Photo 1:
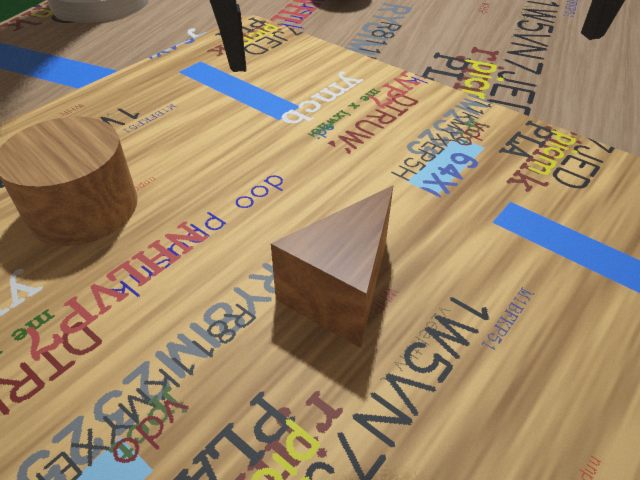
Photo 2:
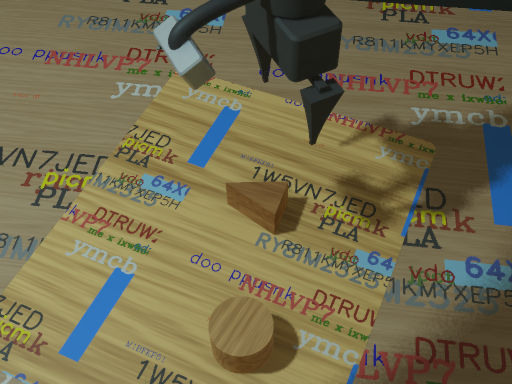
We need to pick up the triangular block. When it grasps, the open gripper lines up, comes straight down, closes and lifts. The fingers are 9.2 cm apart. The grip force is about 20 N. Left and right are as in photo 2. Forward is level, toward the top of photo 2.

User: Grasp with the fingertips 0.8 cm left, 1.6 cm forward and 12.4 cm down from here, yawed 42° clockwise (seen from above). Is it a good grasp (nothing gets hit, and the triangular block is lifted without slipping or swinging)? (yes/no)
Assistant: no
